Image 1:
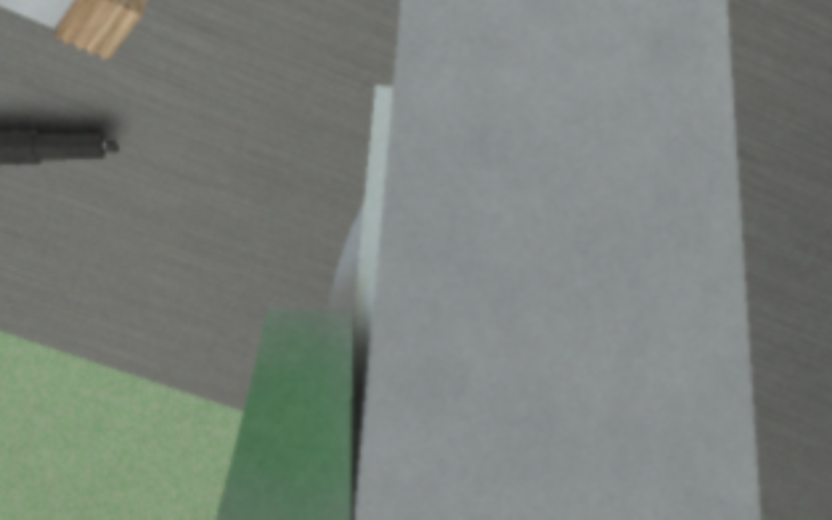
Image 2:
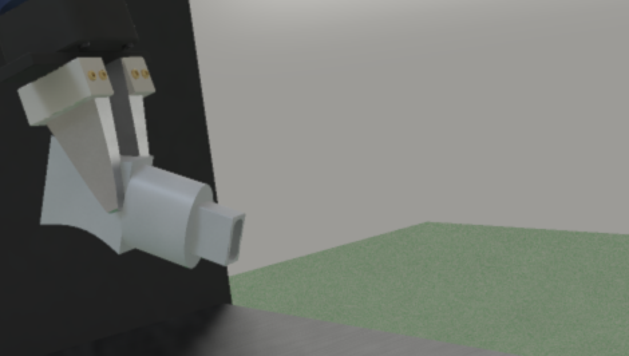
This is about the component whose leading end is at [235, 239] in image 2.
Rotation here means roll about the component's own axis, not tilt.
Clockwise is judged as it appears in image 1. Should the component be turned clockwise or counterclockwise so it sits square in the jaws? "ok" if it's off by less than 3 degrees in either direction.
Counterclockwise

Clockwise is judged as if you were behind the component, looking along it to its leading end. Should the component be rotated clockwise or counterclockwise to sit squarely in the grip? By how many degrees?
Counterclockwise, 5.2 degrees

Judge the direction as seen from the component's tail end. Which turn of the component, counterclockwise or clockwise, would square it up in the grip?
Counterclockwise

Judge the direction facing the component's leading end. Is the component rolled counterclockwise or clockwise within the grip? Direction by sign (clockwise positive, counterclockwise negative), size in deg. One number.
-5.2
